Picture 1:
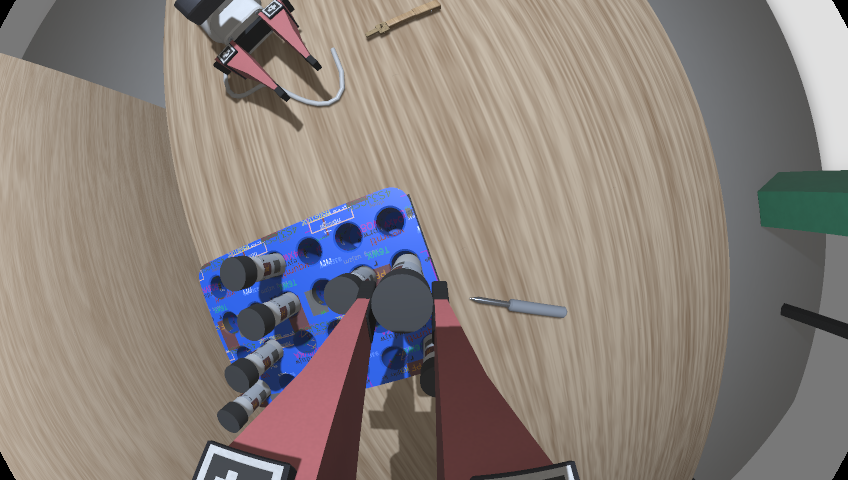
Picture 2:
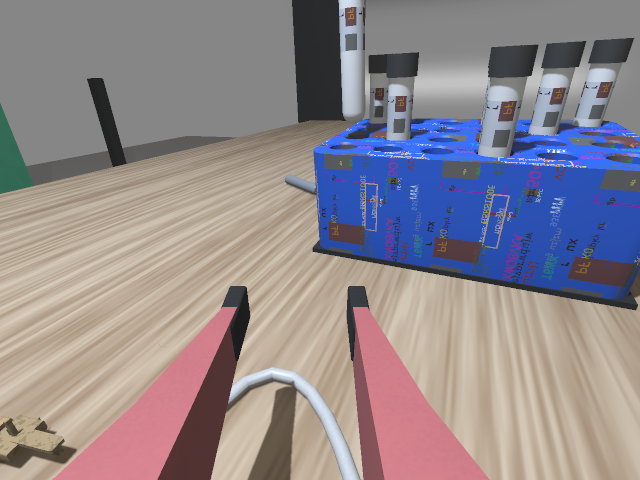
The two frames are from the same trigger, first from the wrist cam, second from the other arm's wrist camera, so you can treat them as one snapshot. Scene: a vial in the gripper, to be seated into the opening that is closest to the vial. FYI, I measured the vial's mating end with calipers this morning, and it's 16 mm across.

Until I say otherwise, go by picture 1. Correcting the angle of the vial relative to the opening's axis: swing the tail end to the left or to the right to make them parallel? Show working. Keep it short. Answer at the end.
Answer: Tip at [408, 265]
50 mm back along its center line: [405, 280]
If it were straight, that would be at [402, 278]
The difference has a component of 3.6 px to the right
At about 2.24 px/mm, that's 3.6 / 2.24 = 1.6 mm
Its tail end leans asin(1.6 / 50) = 2° that way, so its tip points to the left
Answer: Left
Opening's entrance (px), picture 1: [405, 265]
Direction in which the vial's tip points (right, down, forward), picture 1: [-0.03, -0.05, 1.00]
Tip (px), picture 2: [354, 123]
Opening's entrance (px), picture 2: [357, 136]
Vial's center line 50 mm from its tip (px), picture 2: [352, 42]
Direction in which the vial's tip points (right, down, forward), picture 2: [0.07, 0.89, 0.45]
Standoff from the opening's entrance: 8.8 mm
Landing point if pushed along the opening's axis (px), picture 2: [354, 135]
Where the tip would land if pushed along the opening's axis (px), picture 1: [409, 264]
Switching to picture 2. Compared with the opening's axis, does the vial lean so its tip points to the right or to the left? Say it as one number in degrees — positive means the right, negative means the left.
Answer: 1
